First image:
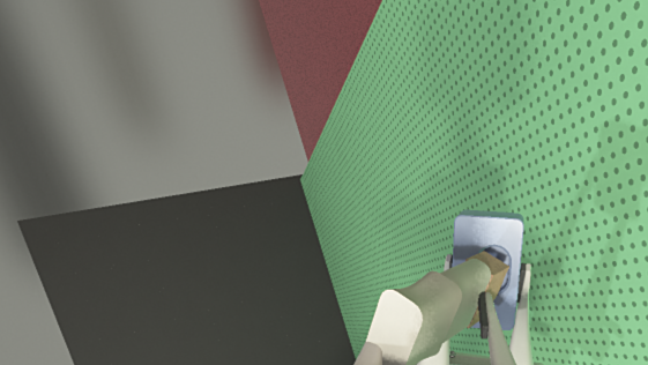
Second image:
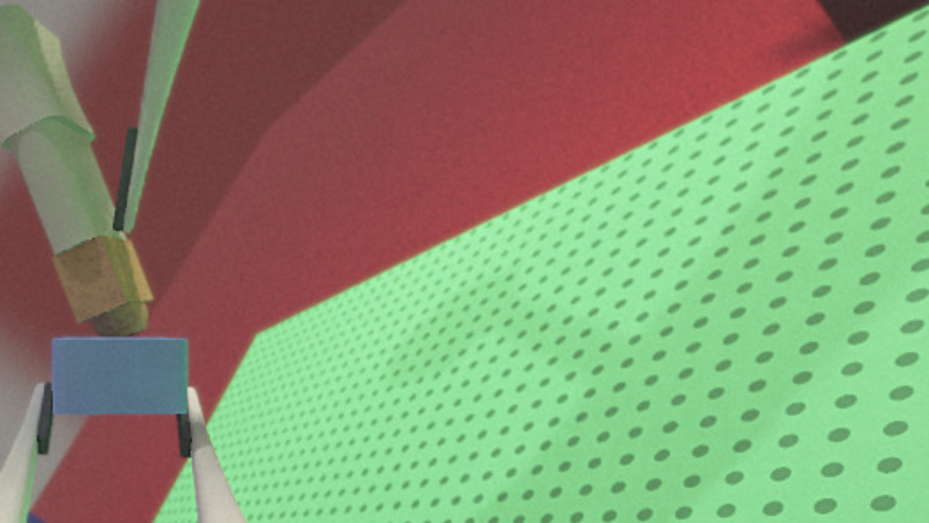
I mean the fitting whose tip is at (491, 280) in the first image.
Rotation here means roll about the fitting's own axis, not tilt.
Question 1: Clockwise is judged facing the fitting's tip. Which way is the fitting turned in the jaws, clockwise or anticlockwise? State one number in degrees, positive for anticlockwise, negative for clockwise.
21
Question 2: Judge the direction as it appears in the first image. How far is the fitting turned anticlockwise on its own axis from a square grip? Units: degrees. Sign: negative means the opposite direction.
-21
